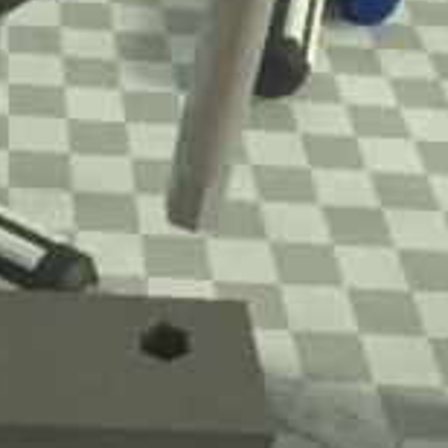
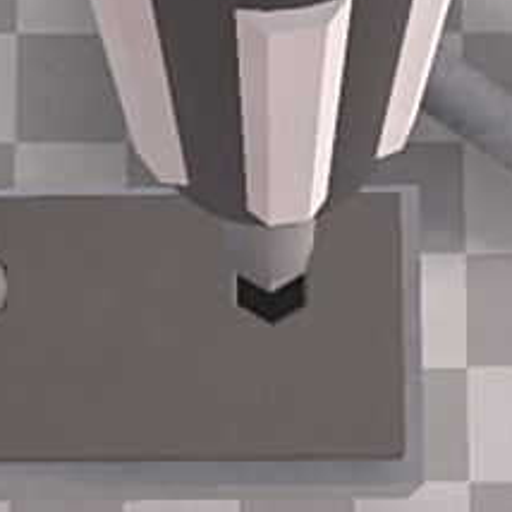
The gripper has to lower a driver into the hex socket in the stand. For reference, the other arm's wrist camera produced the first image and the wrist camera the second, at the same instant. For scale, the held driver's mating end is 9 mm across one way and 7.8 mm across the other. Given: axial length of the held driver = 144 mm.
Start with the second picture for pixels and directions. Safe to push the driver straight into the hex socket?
Yes. It's lined up and straight, so push it straight in.

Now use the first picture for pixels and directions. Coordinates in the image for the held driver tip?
(190, 217)

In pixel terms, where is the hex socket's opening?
(163, 340)

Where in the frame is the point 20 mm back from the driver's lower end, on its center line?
(215, 109)

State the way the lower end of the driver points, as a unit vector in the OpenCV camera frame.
[-0.09, 0.74, 0.67]

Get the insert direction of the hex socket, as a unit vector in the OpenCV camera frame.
[-0.09, 0.74, 0.67]

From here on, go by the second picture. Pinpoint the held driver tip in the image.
(269, 251)

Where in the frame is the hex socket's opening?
(270, 284)

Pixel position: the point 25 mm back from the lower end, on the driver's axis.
(269, 212)

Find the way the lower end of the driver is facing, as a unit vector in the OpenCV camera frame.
[0.01, 0.17, 0.99]

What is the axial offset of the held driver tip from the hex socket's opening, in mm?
26.4

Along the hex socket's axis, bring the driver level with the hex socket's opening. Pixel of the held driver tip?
(270, 284)

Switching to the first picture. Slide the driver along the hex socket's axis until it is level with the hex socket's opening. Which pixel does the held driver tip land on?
(163, 340)

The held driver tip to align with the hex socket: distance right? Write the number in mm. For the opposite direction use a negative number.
0.0
